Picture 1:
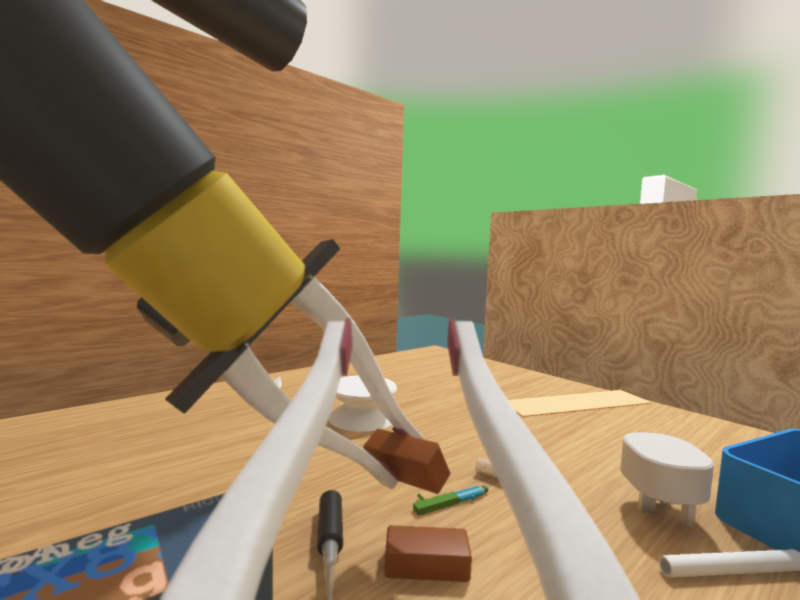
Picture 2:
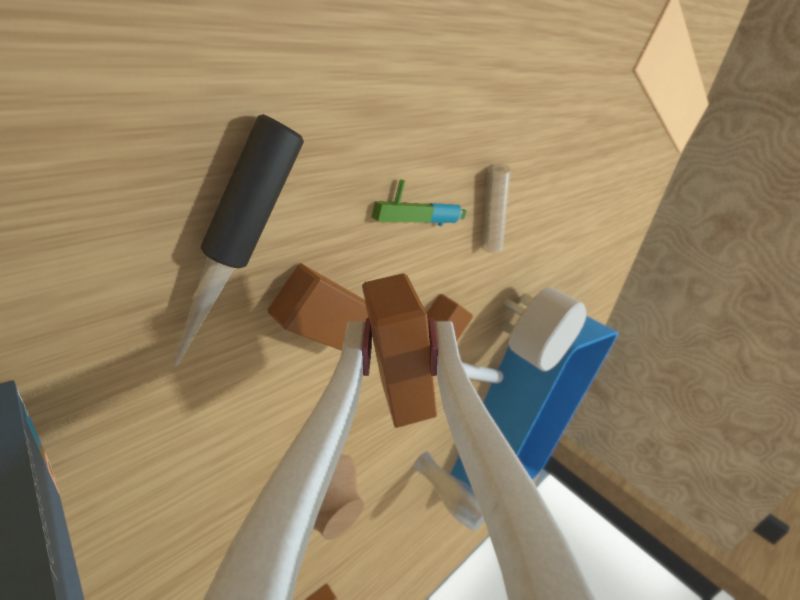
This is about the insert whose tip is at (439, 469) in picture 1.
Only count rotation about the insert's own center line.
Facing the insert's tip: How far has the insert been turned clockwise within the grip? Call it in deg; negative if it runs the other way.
+14
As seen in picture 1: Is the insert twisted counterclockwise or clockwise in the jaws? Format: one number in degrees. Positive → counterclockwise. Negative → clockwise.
-14
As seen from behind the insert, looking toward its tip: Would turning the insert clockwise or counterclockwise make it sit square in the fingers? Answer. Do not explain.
clockwise
